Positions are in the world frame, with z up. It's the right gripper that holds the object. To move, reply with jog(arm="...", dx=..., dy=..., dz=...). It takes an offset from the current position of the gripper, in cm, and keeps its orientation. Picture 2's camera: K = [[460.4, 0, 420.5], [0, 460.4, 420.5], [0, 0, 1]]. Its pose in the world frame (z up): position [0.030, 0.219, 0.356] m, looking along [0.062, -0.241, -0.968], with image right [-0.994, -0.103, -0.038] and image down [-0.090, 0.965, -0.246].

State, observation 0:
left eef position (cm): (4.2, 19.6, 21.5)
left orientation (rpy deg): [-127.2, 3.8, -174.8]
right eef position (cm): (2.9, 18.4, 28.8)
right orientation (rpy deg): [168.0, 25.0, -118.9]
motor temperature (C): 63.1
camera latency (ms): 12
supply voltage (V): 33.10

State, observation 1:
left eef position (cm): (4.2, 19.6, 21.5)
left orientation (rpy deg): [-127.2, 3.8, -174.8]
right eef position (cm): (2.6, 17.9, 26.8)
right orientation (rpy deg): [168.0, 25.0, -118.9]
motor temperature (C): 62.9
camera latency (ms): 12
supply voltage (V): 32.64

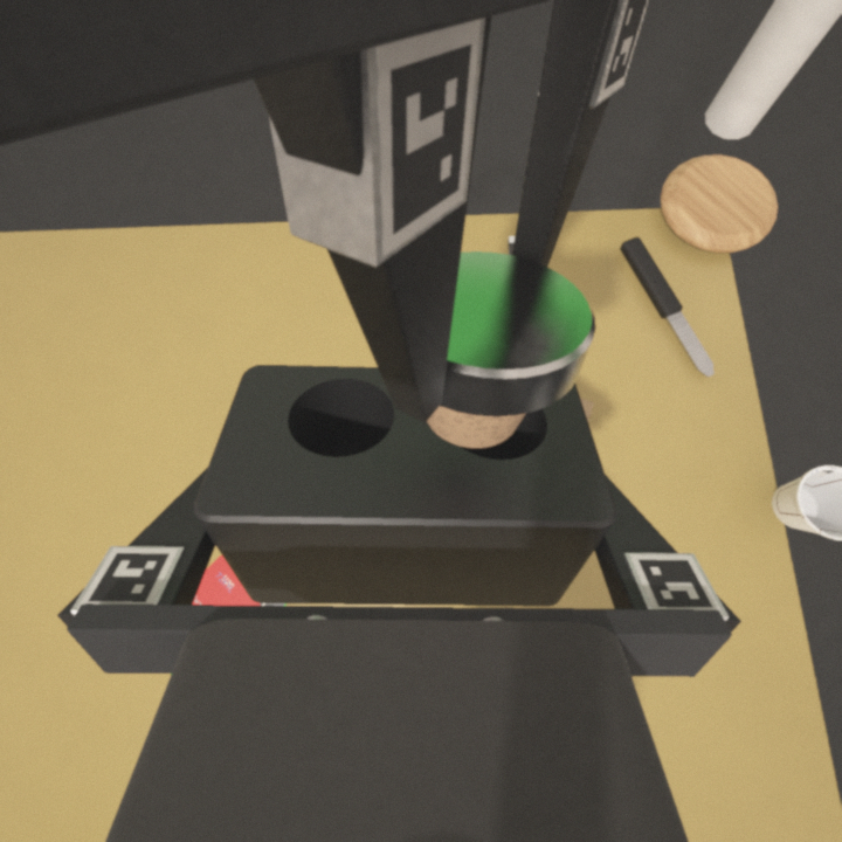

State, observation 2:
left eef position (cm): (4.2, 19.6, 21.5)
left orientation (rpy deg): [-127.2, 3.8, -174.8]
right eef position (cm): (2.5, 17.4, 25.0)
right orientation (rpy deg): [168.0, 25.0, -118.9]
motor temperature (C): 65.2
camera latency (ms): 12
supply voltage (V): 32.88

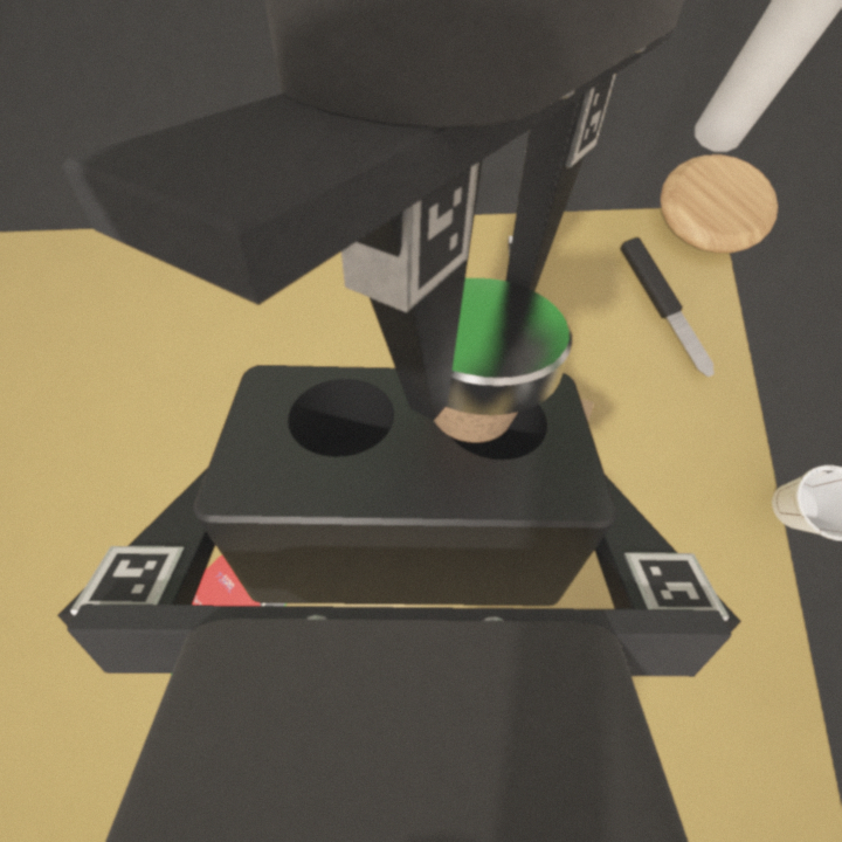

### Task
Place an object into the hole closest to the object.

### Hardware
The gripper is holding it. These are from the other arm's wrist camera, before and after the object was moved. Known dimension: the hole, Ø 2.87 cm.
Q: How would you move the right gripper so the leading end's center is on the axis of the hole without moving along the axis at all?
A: jog(arm="right", dx=-0.6, dy=0.2, dz=0.1)

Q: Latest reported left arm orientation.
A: [-127.2, 3.8, -174.8]

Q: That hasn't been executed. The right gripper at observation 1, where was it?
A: (2.6, 17.9, 26.8)

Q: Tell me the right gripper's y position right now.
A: 17.4

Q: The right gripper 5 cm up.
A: jog(arm="right", dx=0.0, dy=0.0, dz=5.0)
